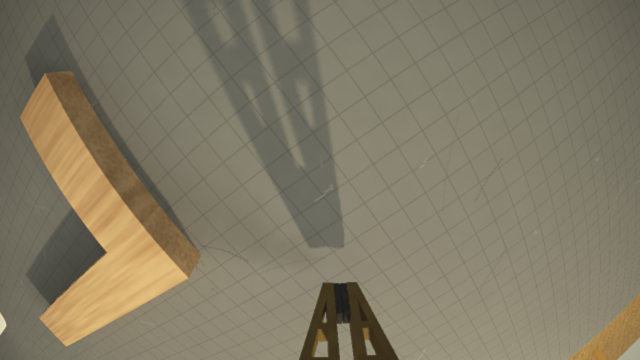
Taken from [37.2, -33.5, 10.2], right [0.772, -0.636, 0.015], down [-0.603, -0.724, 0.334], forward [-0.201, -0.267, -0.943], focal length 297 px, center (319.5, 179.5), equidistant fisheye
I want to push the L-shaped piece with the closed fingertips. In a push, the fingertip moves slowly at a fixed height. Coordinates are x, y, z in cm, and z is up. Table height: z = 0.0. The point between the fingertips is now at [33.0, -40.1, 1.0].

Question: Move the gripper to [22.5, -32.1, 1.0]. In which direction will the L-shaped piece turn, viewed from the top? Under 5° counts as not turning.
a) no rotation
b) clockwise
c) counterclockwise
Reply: a
